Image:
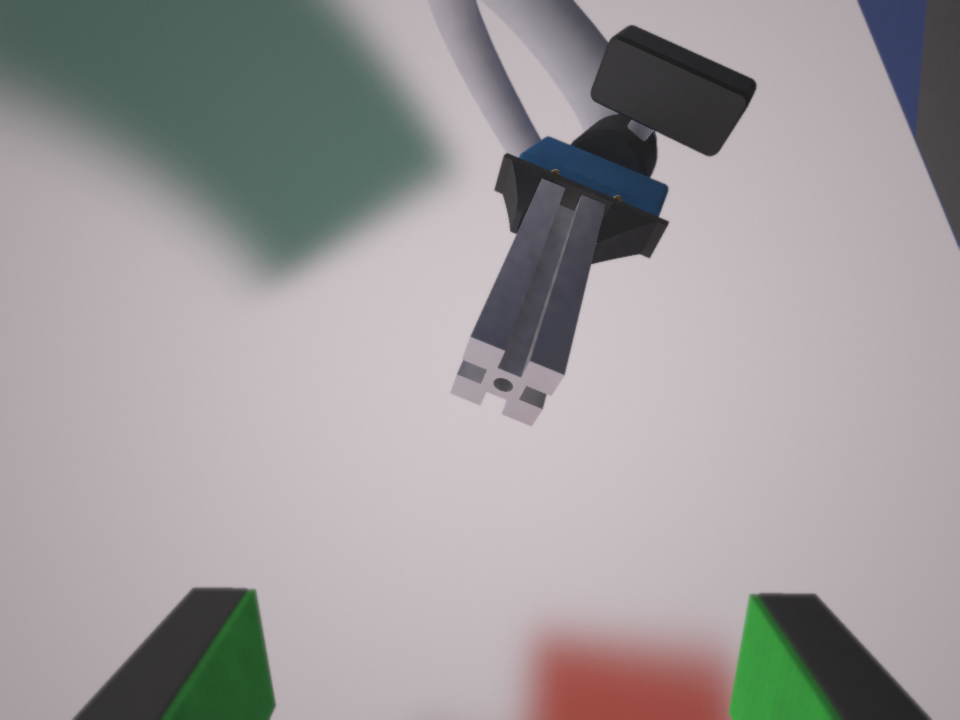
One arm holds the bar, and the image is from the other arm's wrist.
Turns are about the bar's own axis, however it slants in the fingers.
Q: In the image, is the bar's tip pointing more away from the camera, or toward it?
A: Toward
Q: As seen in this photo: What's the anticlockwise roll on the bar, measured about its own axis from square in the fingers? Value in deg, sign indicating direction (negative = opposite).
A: -4
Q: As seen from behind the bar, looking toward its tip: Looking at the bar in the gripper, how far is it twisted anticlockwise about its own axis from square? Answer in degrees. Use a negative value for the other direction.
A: 4
